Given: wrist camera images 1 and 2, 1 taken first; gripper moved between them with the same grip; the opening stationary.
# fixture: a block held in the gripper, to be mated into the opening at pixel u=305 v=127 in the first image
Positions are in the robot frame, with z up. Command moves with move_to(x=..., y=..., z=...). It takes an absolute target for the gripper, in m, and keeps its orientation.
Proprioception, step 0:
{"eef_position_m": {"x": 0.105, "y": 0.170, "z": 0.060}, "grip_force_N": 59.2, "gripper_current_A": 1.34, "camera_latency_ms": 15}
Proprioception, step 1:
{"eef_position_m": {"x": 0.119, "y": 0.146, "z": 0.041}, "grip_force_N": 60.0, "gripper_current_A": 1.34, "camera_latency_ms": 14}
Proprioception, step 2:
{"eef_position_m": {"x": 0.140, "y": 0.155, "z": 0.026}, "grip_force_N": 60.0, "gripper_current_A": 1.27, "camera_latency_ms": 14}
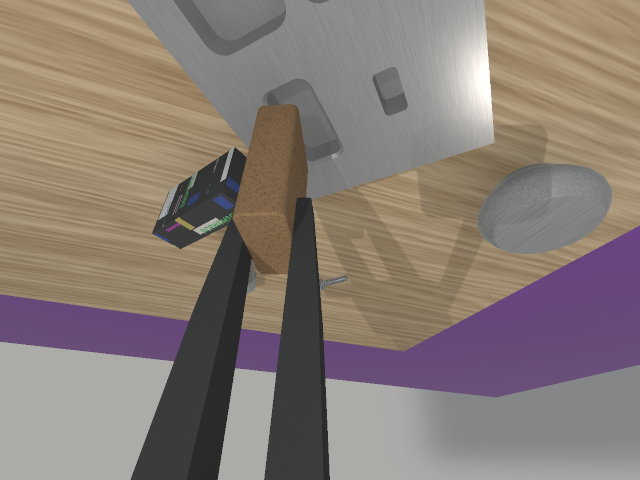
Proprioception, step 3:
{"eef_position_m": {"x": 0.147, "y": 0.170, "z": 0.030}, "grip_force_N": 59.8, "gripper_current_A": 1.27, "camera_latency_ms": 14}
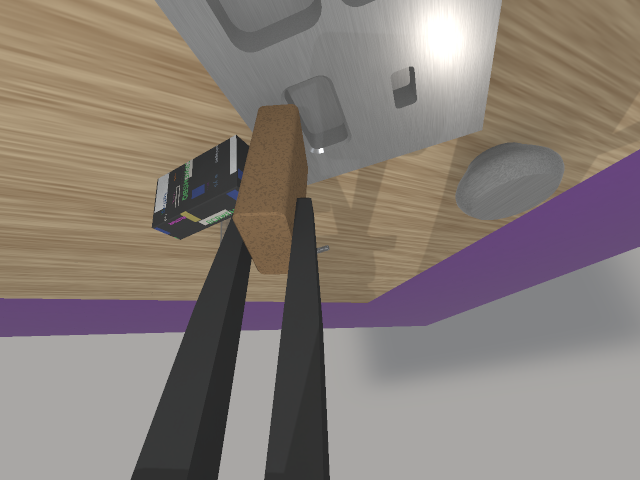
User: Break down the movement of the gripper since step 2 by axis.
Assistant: {"x": 0.007, "y": 0.015, "z": 0.004}
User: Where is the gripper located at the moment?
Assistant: {"x": 0.147, "y": 0.170, "z": 0.030}
